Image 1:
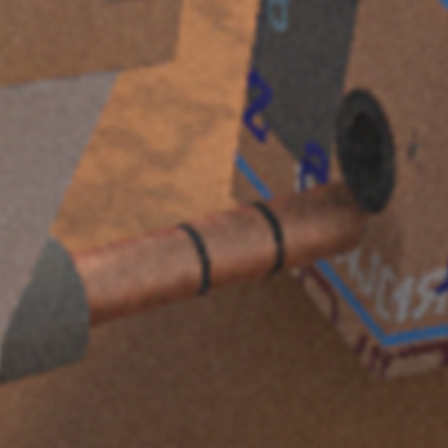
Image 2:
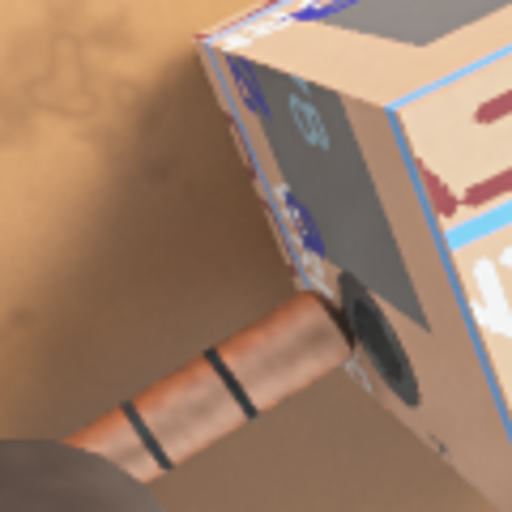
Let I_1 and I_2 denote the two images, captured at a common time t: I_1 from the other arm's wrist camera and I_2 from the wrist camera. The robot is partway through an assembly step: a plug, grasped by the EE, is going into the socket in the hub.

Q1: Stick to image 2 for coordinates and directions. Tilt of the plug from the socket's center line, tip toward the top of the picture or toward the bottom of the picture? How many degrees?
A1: 7° up
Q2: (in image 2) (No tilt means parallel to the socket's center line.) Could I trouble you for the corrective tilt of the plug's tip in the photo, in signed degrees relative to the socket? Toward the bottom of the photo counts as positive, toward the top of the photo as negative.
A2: +7°
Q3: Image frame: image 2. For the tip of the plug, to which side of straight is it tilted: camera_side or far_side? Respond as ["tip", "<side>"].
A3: ["tip", "camera_side"]
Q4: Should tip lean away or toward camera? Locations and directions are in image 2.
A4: away
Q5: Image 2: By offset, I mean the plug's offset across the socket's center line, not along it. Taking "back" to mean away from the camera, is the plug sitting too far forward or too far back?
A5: too far back
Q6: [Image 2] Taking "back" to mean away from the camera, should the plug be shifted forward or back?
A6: forward
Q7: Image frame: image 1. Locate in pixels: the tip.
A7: (350, 214)
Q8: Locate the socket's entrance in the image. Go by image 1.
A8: (365, 151)
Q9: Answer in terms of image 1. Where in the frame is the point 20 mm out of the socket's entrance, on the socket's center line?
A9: (152, 186)
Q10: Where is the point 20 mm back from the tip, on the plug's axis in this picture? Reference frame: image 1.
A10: (155, 269)
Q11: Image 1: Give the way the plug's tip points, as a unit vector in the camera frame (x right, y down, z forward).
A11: [0.88, -0.27, 0.38]
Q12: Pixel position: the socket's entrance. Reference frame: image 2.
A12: (377, 339)
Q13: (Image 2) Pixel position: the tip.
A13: (338, 316)
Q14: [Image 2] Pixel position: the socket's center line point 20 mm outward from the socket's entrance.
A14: (120, 457)
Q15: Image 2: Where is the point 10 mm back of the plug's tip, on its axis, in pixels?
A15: (224, 387)
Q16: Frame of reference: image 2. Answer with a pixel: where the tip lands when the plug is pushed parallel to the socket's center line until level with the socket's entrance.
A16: (344, 314)
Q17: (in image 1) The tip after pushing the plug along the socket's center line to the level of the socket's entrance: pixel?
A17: (355, 213)
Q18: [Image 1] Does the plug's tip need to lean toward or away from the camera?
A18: It needs to lean toward the camera.
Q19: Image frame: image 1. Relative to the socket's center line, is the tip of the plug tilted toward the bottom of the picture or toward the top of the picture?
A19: Up
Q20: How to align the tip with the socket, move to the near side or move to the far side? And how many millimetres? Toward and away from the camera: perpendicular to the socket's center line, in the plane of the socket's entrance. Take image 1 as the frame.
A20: 3.7 mm to the near side
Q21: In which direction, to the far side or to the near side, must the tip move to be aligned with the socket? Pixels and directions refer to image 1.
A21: Near side
